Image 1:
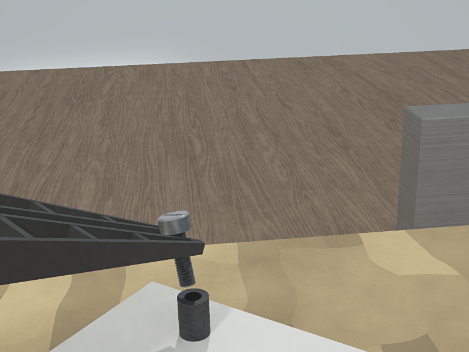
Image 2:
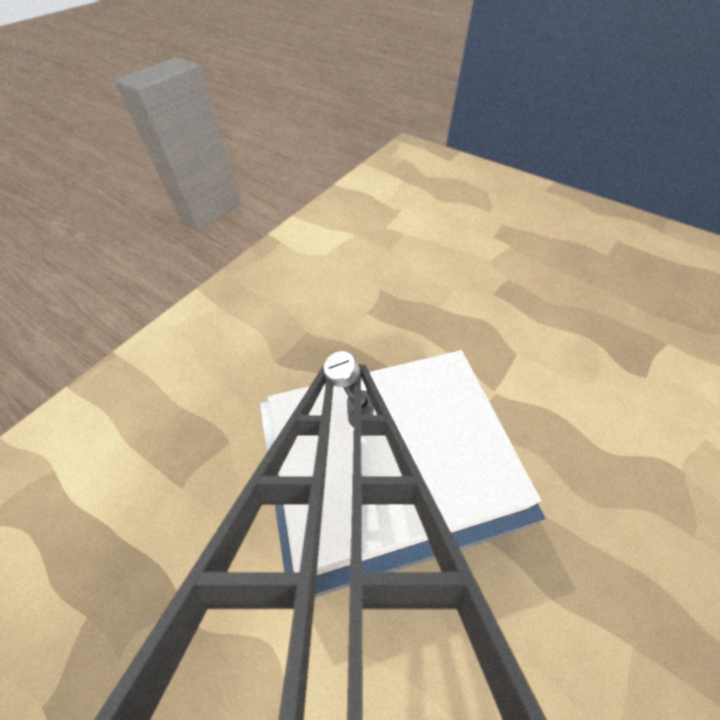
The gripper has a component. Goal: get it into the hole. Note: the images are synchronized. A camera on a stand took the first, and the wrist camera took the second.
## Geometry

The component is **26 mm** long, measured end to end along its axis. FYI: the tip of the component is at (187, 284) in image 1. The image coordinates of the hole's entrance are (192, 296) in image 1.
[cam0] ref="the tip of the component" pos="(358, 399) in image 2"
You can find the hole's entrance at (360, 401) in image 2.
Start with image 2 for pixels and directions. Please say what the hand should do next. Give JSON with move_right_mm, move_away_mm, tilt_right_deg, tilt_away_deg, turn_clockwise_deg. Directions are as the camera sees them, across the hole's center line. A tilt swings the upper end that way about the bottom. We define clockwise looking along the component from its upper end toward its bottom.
{"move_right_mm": 0.9, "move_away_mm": 1.3, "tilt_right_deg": 14, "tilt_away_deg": 0, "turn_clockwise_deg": 0}
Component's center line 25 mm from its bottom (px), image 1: (173, 216)
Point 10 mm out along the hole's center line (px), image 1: (191, 271)
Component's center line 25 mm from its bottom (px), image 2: (339, 365)
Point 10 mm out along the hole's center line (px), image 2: (360, 390)
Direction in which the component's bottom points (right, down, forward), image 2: [0.25, 0.54, 0.81]
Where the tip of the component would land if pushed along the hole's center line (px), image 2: (358, 404)
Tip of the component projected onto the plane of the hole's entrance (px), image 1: (188, 296)
